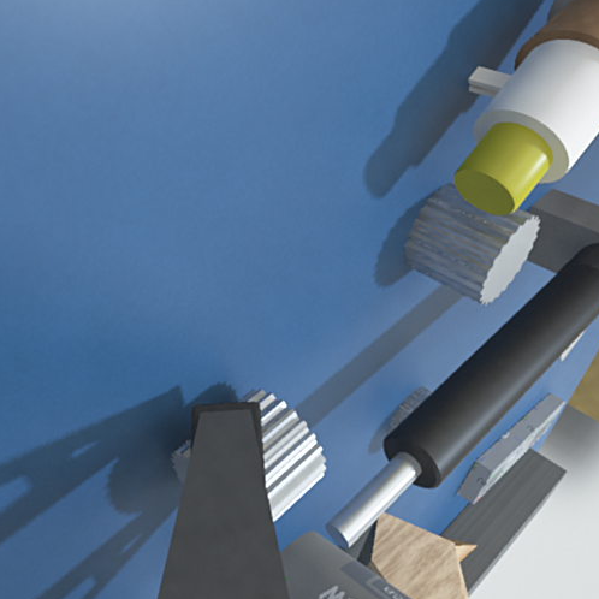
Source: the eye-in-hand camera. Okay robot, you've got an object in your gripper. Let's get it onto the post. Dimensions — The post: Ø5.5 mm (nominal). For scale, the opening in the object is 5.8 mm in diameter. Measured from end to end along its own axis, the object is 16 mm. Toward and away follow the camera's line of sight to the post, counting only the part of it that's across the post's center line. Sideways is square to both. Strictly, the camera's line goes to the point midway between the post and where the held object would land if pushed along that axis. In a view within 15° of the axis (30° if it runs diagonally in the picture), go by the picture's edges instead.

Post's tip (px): (336, 536)
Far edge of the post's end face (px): (332, 538)
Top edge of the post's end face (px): (326, 524)
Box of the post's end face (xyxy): [325, 523, 349, 548]
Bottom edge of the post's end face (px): (347, 548)
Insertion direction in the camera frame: [0.74, -0.54, 0.39]
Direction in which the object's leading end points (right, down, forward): [0.74, -0.54, 0.39]
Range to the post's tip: 11.0 cm
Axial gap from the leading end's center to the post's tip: 1 mm
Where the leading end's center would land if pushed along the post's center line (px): (289, 429)
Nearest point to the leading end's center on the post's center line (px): (332, 540)
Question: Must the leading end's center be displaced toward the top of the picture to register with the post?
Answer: No
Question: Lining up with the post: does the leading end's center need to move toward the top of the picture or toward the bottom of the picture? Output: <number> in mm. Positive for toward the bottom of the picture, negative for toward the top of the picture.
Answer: 18
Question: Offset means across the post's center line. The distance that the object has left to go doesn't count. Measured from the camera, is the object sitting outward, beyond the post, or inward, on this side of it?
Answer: Inward
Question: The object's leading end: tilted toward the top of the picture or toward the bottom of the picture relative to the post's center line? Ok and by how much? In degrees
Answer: 0°
